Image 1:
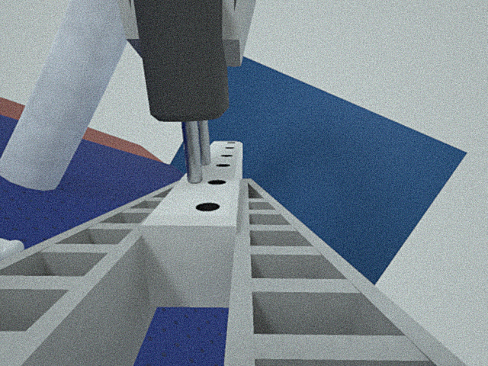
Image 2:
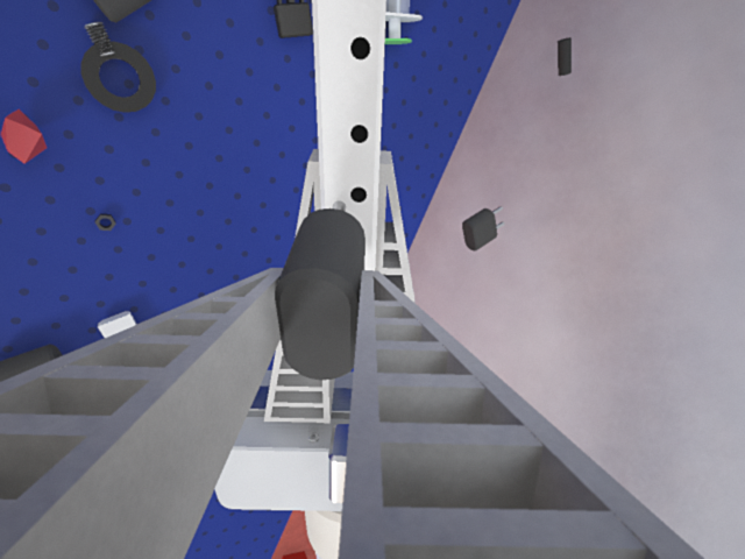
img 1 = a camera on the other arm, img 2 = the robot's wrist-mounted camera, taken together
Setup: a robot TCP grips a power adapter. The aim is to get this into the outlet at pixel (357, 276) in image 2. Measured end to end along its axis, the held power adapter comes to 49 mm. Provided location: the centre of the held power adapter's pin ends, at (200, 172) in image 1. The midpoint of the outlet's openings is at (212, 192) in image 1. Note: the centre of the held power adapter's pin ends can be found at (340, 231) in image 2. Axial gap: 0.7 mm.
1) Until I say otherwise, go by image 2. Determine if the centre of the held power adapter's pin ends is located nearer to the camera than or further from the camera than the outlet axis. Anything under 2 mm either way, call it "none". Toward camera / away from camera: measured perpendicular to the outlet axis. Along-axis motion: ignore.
nearer
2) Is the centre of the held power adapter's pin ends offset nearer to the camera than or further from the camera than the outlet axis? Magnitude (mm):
17.8 mm nearer
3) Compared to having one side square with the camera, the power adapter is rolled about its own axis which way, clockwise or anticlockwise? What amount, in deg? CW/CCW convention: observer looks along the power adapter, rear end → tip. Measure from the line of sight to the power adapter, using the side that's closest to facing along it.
11.9° anticlockwise
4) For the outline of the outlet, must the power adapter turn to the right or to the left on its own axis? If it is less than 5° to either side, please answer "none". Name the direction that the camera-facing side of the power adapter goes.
none
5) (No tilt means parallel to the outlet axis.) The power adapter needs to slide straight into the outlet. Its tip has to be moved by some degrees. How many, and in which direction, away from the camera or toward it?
2.9 degrees, away from the camera.
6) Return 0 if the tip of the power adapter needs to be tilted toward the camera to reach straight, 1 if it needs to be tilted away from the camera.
1
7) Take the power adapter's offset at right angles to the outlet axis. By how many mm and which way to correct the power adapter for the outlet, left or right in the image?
7.7 mm right
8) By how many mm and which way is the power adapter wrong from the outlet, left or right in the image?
7.7 mm left
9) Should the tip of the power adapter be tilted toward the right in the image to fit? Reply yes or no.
no
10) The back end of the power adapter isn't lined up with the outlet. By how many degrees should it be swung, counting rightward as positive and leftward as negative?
+2.1°
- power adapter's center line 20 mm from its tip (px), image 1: (194, 107)
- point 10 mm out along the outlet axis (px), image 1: (211, 153)
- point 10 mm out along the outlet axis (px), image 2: (356, 292)
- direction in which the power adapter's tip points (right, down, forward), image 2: [0.05, -0.60, 0.80]
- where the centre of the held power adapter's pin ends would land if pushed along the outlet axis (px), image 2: (340, 230)
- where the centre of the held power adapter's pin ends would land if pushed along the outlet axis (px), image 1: (200, 174)
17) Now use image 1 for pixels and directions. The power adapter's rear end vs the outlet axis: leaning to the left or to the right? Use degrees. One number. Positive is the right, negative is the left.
-2.8
